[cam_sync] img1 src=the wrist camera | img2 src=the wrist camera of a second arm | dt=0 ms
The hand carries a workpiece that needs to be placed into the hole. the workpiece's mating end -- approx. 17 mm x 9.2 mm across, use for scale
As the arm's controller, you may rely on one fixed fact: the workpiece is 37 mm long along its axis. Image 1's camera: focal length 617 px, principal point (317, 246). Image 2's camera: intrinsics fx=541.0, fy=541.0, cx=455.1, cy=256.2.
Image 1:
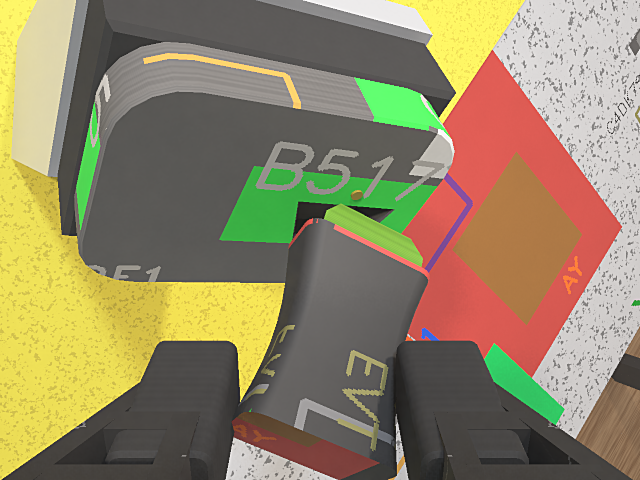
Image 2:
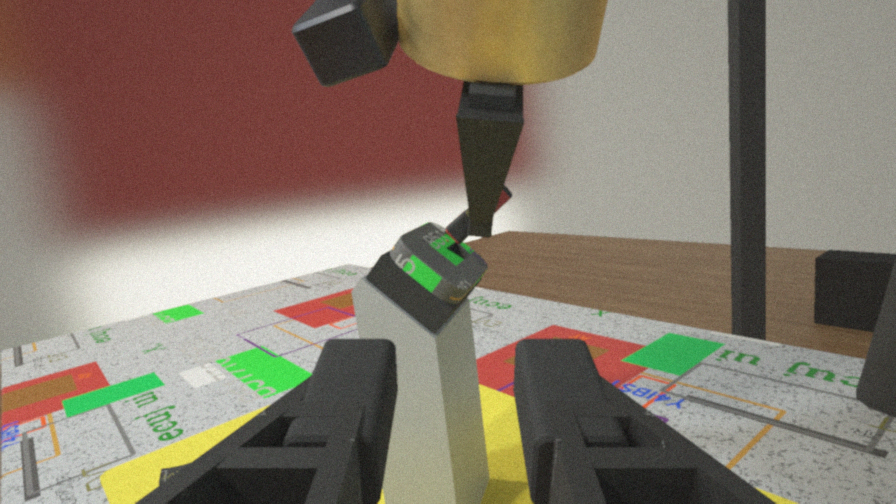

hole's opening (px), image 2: (459, 250)
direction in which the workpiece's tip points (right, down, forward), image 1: [0.24, -0.77, 0.59]
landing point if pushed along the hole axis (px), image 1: (352, 200)
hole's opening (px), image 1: (335, 226)
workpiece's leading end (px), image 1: (366, 232)
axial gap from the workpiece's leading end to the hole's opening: 7.1 mm
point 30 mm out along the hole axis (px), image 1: (396, 380)
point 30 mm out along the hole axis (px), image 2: (492, 205)
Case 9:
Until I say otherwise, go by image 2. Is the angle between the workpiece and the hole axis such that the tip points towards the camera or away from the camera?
away
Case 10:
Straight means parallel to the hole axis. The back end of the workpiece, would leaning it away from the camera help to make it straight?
Yes
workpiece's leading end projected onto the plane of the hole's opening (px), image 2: (449, 242)
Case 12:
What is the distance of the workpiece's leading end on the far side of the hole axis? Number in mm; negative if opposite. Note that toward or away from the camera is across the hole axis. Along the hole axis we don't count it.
0.7
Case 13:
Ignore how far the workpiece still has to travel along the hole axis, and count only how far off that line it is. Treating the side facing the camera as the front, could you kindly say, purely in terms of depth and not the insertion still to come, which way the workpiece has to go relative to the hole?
Toward the front
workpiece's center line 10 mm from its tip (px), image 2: (466, 223)
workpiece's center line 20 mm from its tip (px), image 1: (338, 338)
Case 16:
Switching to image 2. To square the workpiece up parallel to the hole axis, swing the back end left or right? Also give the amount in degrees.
7.7 degrees left
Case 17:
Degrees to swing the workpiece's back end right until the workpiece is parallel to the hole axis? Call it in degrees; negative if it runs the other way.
-7.7
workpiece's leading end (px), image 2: (456, 232)
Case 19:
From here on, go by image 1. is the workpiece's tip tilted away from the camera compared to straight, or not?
yes
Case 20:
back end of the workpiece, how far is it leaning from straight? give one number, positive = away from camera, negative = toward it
-11.2°
